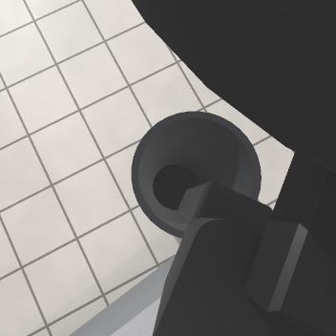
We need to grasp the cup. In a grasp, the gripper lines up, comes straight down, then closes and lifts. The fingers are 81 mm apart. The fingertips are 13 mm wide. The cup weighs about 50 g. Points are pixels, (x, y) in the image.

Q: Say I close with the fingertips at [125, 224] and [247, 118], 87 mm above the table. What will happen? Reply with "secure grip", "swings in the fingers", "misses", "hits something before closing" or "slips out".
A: secure grip
